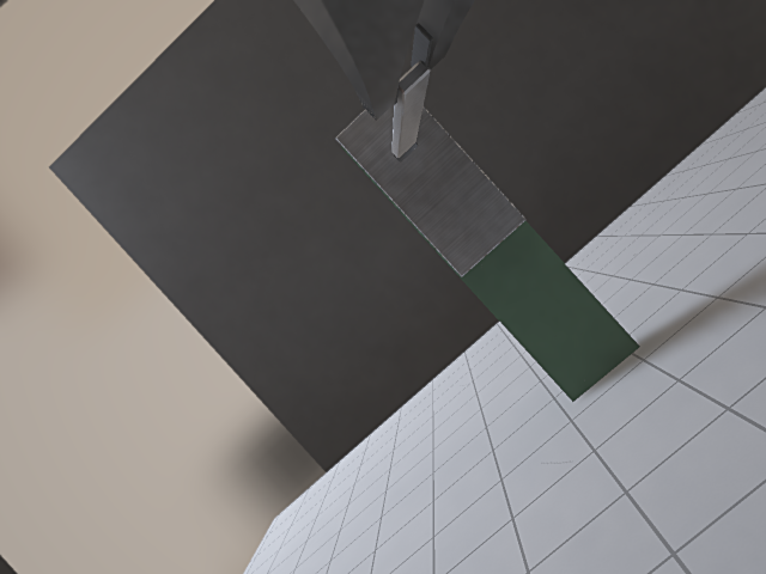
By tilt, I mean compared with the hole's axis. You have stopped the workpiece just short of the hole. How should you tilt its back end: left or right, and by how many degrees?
Left, 5.7°

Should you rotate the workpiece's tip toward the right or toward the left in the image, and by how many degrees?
Toward the right, 5.7°

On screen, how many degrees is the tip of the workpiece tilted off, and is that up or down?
6.3°, down
